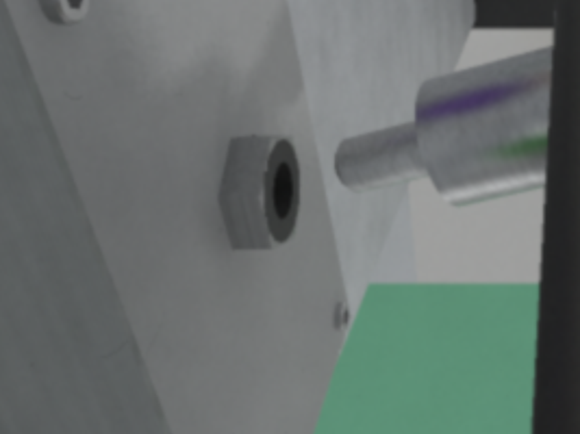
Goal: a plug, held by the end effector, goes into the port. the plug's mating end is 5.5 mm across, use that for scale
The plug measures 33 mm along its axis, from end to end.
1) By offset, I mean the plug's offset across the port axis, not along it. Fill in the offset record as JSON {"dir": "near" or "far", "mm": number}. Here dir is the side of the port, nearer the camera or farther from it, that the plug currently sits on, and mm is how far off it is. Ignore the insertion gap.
{"dir": "near", "mm": 7.3}

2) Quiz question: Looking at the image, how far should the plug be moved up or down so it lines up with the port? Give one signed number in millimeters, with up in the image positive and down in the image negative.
-2.3 mm

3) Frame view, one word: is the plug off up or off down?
up

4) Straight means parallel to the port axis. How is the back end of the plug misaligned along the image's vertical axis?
Tilted up

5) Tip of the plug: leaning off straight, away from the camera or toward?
Away
